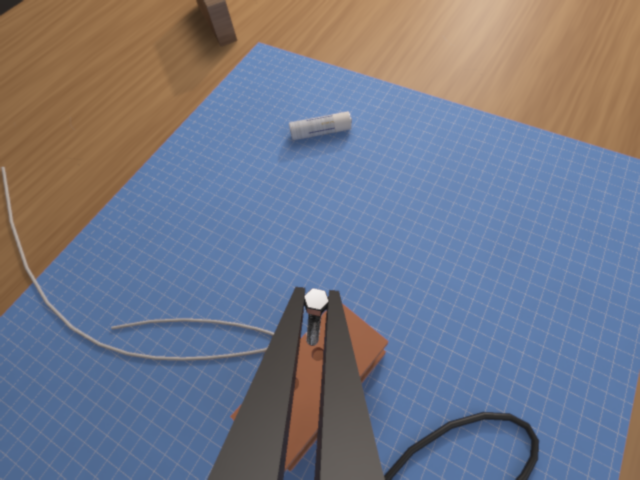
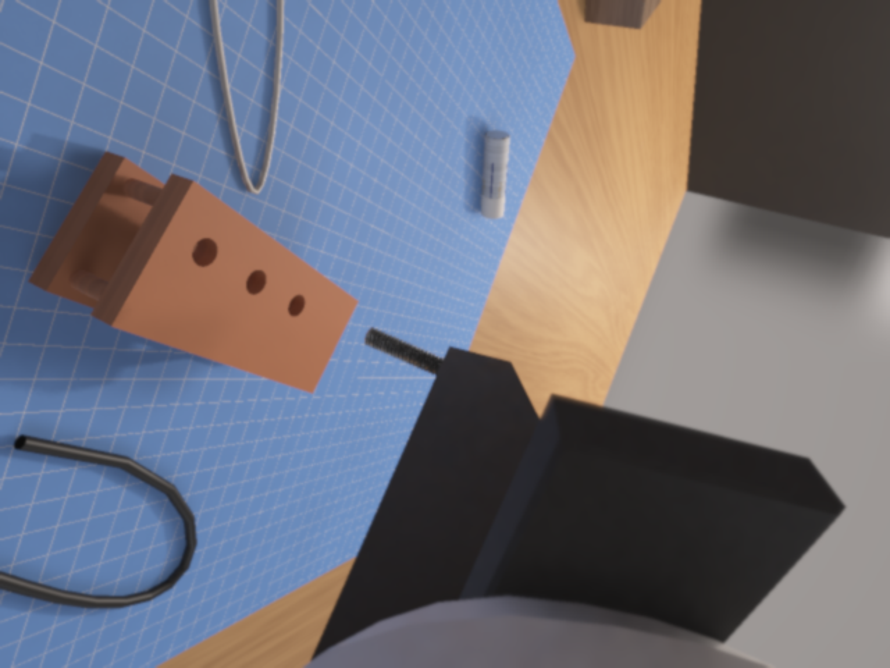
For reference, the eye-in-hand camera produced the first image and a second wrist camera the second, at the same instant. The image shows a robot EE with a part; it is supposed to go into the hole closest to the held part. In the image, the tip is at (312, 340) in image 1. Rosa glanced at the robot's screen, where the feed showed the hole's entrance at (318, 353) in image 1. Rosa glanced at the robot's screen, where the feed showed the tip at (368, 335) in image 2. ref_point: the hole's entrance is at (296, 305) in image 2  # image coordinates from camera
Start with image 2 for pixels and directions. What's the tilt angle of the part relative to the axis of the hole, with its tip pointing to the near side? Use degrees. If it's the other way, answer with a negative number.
13
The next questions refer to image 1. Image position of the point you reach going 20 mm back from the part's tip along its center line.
(314, 321)
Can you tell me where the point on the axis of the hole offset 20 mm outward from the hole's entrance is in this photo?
(314, 345)
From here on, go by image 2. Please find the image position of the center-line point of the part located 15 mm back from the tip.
(414, 355)
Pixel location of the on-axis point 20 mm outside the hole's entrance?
(347, 327)
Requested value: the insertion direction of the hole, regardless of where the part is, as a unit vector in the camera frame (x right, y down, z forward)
[-0.86, -0.34, 0.38]
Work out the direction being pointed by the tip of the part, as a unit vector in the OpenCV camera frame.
[-0.91, -0.39, 0.17]
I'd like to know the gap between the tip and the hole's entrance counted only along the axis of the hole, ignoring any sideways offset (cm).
2.8
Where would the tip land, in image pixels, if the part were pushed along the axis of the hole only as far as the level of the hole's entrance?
(297, 305)
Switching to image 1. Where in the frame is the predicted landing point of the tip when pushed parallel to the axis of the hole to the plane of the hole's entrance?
(318, 353)
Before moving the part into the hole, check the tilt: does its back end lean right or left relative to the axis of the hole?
right
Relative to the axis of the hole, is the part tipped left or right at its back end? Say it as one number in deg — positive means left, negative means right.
-8
